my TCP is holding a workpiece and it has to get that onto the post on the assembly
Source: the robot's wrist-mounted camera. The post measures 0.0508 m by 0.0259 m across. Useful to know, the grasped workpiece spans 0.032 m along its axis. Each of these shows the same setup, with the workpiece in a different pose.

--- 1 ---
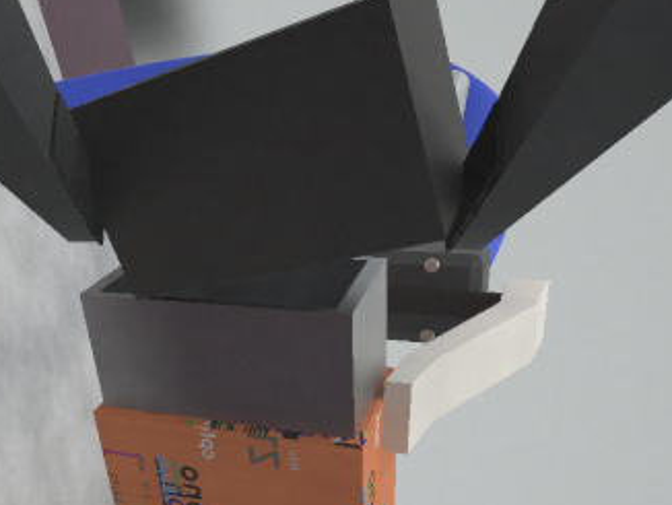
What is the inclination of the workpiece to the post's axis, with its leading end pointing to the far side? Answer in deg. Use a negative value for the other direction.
-3
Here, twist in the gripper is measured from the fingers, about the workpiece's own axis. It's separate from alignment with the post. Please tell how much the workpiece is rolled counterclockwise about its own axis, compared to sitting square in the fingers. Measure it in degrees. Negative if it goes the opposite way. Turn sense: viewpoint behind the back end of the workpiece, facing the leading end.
-21
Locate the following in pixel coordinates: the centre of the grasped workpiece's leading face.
[303, 239]
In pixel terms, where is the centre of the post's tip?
[235, 275]
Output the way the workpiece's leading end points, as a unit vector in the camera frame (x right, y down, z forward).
[0.32, 0.85, 0.42]
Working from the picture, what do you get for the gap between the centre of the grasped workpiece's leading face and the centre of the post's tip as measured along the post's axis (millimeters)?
7.5 mm

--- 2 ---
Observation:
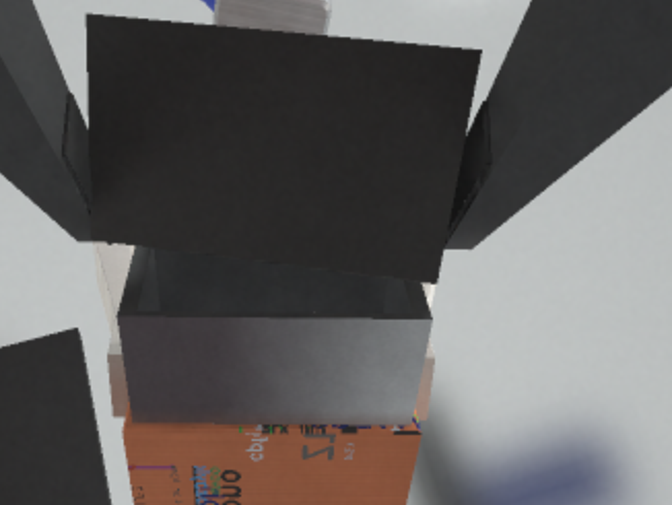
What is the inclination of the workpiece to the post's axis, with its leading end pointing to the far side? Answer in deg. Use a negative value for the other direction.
-15
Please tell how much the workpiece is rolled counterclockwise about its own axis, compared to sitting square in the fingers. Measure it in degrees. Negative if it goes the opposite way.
-9
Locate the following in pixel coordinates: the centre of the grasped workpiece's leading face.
[274, 239]
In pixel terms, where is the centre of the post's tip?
[274, 274]
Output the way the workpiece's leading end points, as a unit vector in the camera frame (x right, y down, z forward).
[-0.08, 0.90, 0.43]
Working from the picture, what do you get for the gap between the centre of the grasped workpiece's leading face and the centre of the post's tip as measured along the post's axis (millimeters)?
5.1 mm

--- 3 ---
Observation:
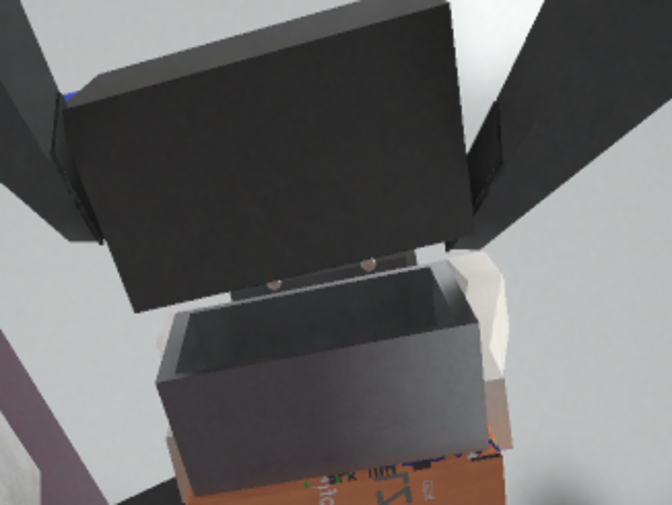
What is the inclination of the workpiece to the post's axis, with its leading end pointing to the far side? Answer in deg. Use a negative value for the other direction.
+2
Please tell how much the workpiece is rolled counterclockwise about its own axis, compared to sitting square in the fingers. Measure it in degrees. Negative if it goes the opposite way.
0
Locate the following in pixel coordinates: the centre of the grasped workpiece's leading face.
[296, 241]
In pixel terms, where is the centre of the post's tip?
[309, 317]
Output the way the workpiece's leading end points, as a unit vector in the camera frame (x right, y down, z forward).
[0.25, 0.82, 0.52]
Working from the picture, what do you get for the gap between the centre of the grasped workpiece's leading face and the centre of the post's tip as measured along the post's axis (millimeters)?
10.5 mm

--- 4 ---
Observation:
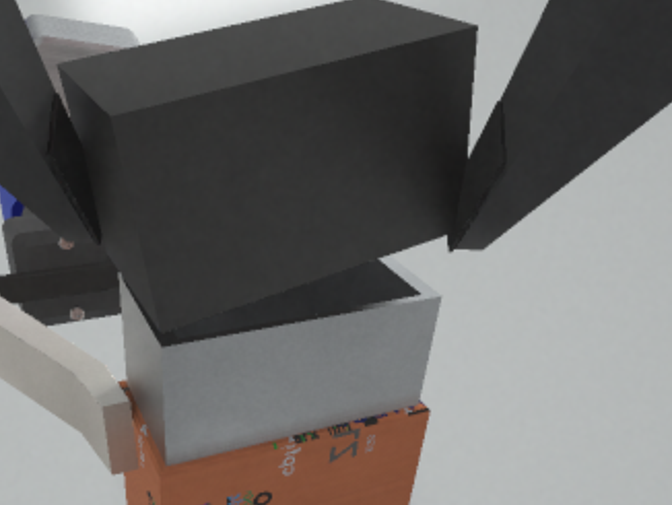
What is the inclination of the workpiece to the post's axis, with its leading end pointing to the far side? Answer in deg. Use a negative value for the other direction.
+4
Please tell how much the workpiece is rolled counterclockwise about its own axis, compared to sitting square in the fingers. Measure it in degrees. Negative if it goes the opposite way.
+27
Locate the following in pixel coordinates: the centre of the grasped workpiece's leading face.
[280, 243]
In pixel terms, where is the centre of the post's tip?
[279, 284]
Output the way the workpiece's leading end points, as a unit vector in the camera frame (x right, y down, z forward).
[0.10, 0.77, 0.63]
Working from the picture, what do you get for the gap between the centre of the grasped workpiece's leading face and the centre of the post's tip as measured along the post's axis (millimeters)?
6.5 mm

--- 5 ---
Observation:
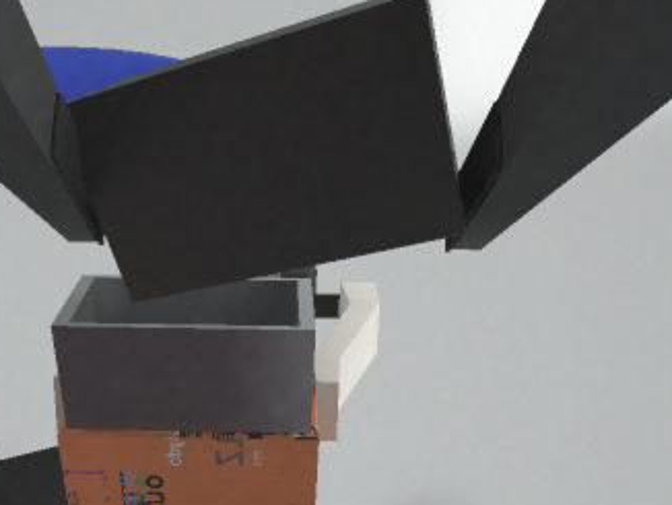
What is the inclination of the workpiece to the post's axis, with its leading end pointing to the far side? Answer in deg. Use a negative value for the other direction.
-4
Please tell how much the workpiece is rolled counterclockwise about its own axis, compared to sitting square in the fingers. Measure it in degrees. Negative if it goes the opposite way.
-11
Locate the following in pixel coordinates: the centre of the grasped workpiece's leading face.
[301, 240]
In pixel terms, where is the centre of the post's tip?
[190, 300]
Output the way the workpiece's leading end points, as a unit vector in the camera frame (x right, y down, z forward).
[0.28, 0.85, 0.44]
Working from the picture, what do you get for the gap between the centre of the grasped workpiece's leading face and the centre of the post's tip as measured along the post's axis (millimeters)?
19.3 mm
